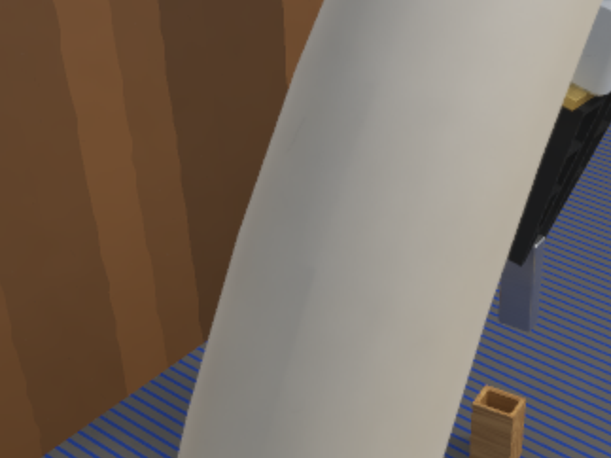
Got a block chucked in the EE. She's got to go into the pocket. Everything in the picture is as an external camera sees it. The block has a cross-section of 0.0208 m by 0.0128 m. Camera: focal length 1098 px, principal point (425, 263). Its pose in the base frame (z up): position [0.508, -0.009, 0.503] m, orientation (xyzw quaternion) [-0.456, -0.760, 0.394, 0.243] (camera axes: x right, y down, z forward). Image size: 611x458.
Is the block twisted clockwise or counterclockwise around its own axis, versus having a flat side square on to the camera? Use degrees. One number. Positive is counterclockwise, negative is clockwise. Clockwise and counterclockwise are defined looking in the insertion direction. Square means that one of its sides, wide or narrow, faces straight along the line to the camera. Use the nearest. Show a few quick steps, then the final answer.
Across its tip, its midline runs from (502, 317) to (532, 327)
Square to the camera, that would run from (501, 320) to (534, 323)
So it's rolled about 24° clockwise
So: -24

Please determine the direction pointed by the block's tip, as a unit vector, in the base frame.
[0.03, 0.01, -1.00]

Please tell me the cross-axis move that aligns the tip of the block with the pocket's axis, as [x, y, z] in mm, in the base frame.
[0.4, -8.2, 0.0]

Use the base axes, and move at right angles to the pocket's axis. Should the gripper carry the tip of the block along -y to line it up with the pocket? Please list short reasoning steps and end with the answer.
Move right ≈ -7.8 mm, along [-0.37, 0.93, 0.00]
Move farther from the camera ≈ 2.7 mm, along [-0.93, -0.37, 0.00]
y: -7.8 × 0.93 + 2.7 × -0.37 = -8.3 mm
So: Yes

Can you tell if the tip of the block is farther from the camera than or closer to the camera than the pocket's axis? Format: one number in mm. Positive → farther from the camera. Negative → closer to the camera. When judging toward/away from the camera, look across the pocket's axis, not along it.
-2.7

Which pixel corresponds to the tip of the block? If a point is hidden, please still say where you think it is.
(517, 322)

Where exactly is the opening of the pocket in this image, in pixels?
(499, 400)

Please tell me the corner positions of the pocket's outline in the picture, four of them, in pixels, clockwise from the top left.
(488, 388), (519, 399), (510, 412), (478, 401)

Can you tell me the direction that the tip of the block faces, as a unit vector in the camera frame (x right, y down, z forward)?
[-0.02, 0.84, 0.55]

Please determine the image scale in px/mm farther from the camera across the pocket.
1.1

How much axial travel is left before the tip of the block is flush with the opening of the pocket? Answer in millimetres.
64.2 mm

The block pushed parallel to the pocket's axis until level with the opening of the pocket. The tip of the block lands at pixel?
(511, 404)
